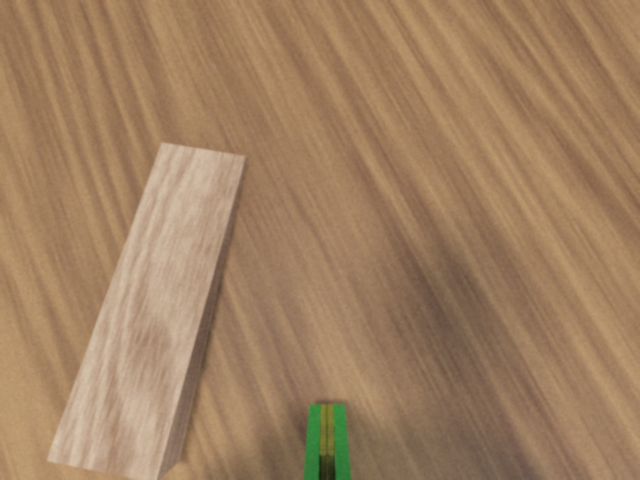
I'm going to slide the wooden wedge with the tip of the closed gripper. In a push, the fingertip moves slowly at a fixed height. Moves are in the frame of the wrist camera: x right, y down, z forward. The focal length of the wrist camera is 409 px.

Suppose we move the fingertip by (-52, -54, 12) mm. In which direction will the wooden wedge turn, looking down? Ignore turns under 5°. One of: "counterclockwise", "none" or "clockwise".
counterclockwise

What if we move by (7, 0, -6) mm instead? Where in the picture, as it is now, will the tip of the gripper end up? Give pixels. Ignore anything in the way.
(348, 436)

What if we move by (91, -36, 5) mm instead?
(582, 321)
